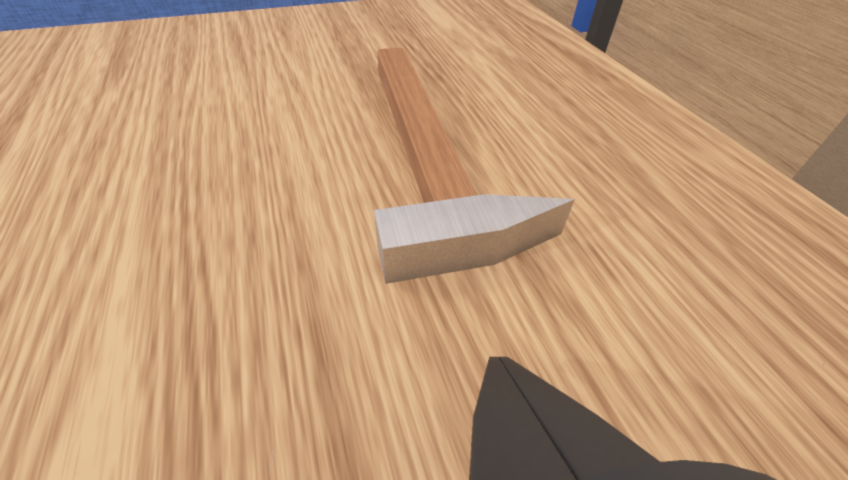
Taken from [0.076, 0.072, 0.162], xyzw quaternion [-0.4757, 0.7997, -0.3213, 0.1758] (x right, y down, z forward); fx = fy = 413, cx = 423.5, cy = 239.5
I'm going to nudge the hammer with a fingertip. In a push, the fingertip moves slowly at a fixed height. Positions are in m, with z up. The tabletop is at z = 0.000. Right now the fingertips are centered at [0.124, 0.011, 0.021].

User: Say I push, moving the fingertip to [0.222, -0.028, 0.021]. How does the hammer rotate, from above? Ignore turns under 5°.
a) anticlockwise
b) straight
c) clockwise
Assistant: b

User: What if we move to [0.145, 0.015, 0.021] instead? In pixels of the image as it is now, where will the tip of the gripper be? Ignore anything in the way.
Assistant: [455, 321]

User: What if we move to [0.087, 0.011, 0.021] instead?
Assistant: [565, 454]

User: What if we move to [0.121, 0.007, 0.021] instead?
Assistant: [511, 363]
